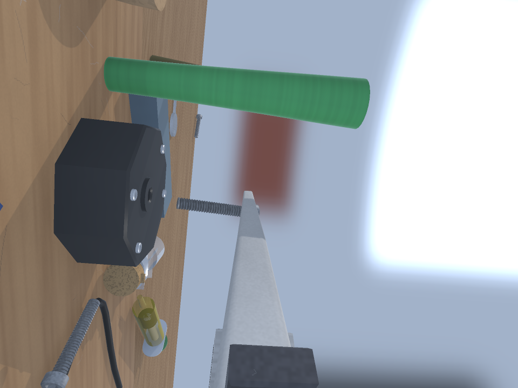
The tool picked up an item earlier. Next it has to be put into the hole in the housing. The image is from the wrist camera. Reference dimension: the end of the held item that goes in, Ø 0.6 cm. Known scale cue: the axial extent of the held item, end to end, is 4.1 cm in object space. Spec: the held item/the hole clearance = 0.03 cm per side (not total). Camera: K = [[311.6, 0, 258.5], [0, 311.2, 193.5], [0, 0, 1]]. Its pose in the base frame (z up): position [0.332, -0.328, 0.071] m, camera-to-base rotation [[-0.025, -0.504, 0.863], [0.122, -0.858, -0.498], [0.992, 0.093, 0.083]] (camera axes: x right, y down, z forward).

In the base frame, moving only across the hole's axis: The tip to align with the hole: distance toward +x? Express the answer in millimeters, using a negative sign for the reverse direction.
+4
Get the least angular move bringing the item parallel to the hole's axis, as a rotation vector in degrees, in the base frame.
[-11, -13, 0]
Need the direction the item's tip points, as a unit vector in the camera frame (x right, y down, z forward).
[-0.92, -0.14, -0.37]
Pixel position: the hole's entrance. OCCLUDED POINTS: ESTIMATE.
(150, 195)
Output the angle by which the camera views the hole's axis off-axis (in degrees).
76
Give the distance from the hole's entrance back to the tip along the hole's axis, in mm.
14
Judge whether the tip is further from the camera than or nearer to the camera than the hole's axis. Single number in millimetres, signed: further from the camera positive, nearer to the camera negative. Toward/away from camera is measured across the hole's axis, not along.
-4
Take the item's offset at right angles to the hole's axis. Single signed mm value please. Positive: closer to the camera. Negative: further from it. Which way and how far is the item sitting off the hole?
4
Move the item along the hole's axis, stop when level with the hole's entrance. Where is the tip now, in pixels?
(147, 200)
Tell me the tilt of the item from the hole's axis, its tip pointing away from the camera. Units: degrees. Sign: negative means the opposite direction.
-17
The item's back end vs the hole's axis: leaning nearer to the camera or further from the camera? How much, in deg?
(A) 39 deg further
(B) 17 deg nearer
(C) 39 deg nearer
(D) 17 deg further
D
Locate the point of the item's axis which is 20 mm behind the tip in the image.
(217, 208)
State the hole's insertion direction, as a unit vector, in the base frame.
[0.00, 0.00, -1.00]
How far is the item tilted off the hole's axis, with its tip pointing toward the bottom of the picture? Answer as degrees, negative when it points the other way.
-3
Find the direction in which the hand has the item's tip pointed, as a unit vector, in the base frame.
[-0.22, 0.19, -0.96]
